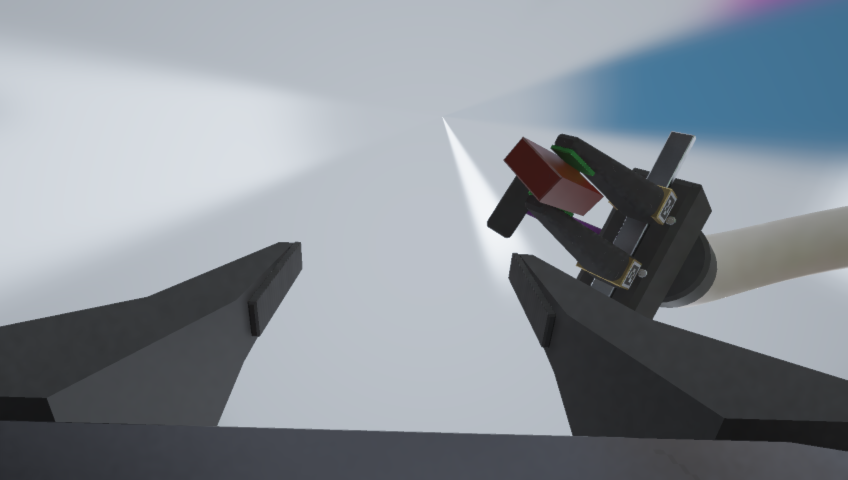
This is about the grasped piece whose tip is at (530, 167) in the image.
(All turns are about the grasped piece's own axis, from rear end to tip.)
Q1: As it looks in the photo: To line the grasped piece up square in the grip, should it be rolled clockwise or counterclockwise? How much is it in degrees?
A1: counterclockwise, 25°
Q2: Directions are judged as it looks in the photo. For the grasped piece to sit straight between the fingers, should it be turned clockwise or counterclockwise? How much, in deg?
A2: counterclockwise, 25°
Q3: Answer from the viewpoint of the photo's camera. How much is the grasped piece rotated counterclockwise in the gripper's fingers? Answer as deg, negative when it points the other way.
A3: -25
